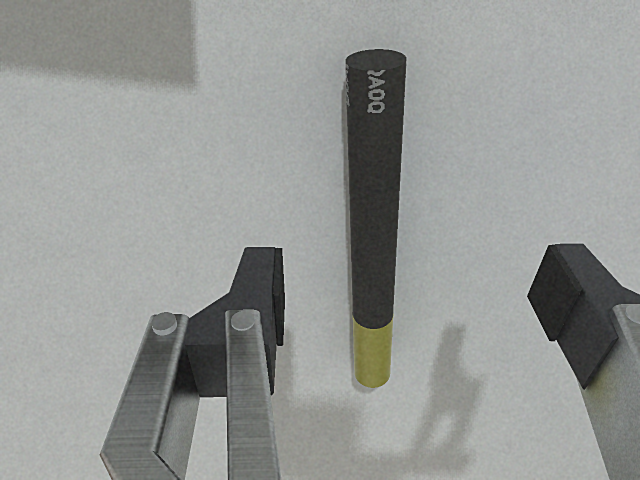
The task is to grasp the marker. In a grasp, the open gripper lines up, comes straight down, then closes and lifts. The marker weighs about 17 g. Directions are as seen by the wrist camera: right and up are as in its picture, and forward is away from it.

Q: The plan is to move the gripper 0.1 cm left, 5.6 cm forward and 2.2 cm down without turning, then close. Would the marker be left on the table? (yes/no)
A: yes

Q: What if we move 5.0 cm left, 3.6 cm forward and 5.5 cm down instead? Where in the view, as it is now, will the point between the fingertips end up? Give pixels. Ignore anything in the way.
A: [237, 431]

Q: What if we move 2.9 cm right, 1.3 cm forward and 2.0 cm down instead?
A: [504, 339]
